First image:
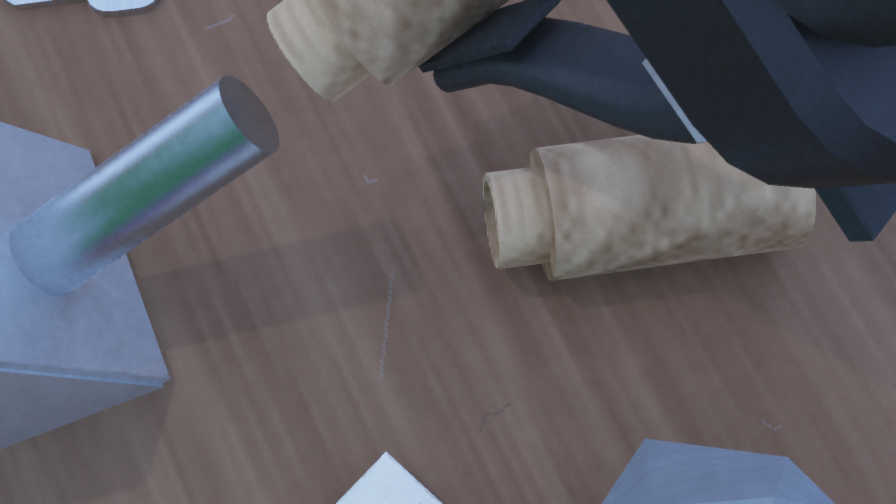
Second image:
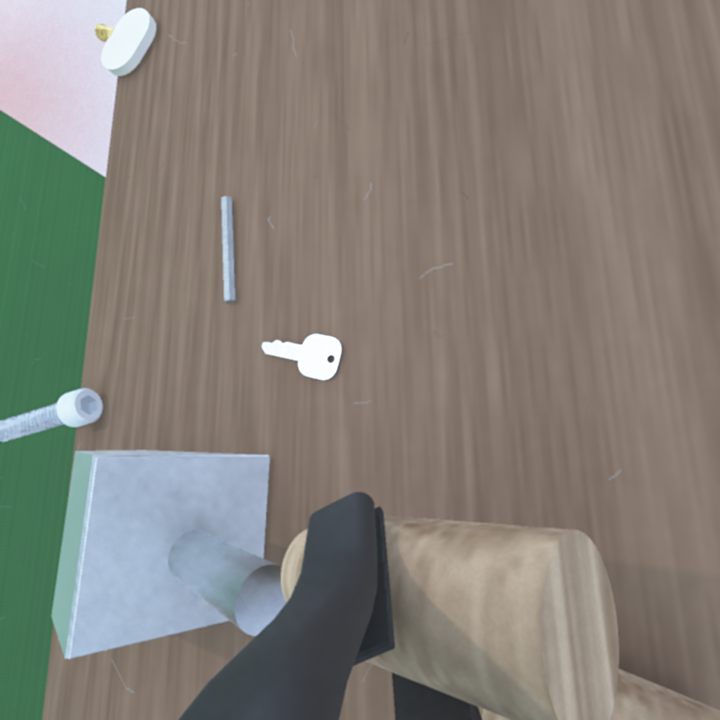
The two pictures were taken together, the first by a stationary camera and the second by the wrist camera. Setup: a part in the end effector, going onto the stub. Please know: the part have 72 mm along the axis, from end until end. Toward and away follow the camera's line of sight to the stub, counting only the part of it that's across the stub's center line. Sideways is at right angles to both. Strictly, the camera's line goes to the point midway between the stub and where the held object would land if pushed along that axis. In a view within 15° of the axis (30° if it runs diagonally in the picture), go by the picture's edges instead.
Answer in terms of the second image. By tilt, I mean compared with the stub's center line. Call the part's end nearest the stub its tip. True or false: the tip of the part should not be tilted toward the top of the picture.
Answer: False

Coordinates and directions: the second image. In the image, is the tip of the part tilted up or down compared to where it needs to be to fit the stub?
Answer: down

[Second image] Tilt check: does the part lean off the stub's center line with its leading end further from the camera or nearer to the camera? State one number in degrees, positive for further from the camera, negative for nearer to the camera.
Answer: -2

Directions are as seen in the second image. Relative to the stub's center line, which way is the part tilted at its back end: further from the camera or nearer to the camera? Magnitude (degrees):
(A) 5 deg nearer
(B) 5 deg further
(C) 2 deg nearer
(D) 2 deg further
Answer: D

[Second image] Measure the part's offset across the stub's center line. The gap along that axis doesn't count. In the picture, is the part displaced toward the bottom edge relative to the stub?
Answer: No

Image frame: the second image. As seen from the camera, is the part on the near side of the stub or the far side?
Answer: far

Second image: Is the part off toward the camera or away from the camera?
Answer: away from the camera
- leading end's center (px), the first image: (301, 57)
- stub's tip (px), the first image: (249, 114)
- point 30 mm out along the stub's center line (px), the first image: (366, 32)
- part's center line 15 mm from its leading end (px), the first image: (358, 14)
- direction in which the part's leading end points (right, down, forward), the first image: [-0.81, 0.55, 0.22]
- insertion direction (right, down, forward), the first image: [-0.81, 0.50, 0.32]
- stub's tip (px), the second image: (265, 599)
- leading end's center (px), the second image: (314, 569)
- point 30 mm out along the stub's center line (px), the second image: (325, 636)
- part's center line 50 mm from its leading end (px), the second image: (468, 604)
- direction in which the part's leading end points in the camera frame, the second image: [-0.69, 0.20, 0.69]
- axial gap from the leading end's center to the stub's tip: 12 mm
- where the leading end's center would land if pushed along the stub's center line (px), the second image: (292, 560)
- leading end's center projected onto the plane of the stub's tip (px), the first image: (258, 87)

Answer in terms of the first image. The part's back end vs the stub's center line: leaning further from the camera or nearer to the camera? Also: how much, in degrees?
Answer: further, 6 deg

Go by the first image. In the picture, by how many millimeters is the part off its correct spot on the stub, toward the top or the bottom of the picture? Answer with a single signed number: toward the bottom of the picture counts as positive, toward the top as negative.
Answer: -3 mm

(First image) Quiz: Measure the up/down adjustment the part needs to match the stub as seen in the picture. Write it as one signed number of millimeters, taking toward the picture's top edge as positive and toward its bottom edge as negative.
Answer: -3 mm
